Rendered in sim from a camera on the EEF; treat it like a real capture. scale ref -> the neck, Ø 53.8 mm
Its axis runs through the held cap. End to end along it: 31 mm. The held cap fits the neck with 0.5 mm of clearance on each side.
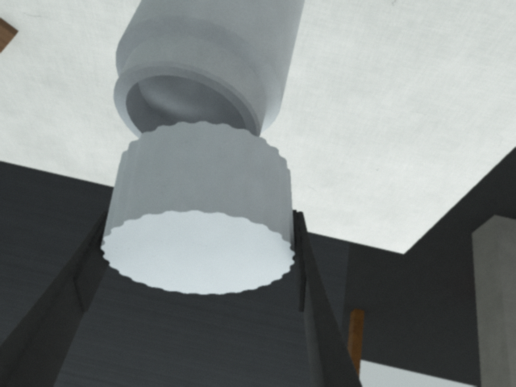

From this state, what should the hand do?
Tilt the held cap's rear end 10° left and 5° away from the camera, pivoting on its leading end. Shift the held cap 13 mm left and 4 mm toward the camera. Then push it straight on.
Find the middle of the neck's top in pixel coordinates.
[186, 122]
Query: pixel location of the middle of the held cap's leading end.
[206, 179]
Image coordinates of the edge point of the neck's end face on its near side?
[199, 73]
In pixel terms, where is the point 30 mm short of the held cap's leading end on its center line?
[200, 257]
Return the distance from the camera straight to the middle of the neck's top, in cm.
16.3 cm
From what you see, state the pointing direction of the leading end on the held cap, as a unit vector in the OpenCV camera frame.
[0.00, -0.83, 0.55]
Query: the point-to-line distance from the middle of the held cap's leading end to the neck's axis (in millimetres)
14 mm
